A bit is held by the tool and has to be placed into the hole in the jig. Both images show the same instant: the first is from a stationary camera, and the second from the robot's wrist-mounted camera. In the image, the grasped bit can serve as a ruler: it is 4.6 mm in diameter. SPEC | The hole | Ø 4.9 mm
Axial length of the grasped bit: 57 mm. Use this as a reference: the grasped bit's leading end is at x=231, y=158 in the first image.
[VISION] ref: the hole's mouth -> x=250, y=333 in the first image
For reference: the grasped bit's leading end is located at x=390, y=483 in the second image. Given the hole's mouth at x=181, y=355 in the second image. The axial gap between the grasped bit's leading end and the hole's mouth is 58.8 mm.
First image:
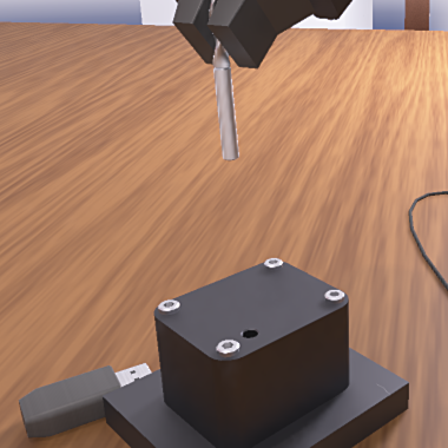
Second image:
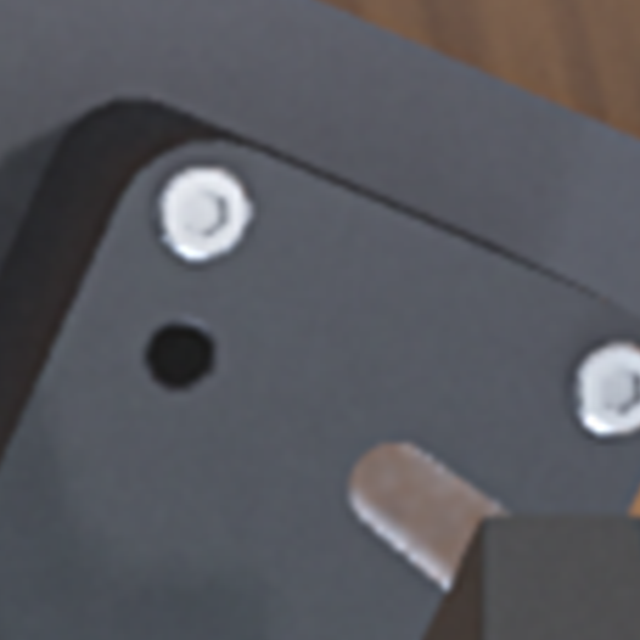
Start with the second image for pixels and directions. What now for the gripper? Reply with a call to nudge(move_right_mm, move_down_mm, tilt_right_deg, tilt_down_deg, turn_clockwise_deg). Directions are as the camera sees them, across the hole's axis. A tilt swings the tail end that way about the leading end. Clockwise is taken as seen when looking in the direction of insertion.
nudge(0.4, 4.3, -2, 0, 0)
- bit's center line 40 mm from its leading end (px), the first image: x=216, y=12
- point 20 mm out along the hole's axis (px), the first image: x=246, y=275
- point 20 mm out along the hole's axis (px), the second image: x=238, y=411
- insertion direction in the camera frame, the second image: [0.00, -0.19, 0.98]
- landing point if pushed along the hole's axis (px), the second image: x=178, y=297
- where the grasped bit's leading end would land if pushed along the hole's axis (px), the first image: x=243, y=340
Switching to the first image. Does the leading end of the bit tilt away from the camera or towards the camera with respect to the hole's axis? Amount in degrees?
towards, 1.2°
